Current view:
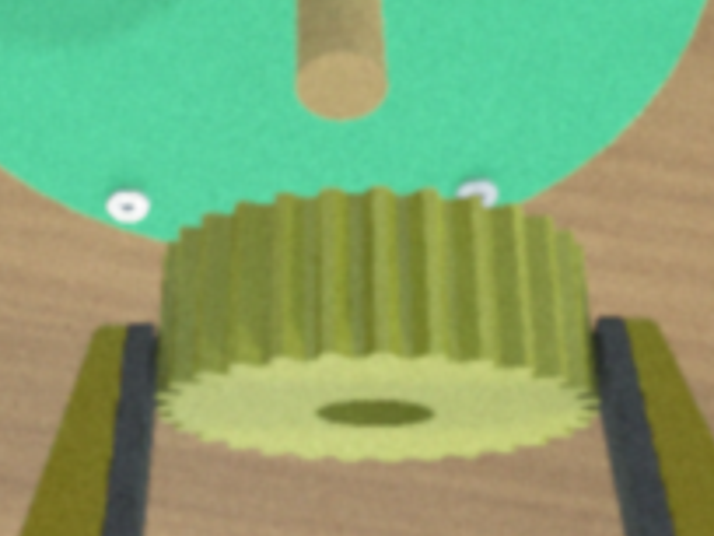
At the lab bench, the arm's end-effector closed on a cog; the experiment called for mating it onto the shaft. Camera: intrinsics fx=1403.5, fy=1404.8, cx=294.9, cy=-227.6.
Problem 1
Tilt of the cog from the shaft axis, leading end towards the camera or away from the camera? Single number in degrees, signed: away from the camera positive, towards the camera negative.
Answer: -21

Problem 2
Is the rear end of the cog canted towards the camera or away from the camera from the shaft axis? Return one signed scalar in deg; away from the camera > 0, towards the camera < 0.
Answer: +21

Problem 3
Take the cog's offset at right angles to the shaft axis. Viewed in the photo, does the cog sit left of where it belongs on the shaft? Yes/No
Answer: No

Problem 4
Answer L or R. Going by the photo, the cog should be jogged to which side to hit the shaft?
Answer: L

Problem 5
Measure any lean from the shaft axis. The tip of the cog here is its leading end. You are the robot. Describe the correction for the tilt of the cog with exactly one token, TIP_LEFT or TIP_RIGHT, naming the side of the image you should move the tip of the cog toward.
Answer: TIP_LEFT

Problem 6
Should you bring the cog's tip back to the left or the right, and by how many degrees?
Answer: The left, 2°

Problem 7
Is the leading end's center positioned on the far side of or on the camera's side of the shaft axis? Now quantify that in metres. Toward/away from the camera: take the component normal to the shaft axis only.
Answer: 0.0007 m to the far side
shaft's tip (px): (341, 86)
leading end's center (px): (372, 262)
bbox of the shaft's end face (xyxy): [296, 52, 387, 119]
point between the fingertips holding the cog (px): (374, 340)
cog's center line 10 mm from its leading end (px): (374, 375)
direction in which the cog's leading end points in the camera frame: [0.01, -0.80, 0.60]

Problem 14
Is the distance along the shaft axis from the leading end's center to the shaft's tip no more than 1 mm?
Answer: no
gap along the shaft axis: 0.0225 m
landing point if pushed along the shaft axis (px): (362, 90)
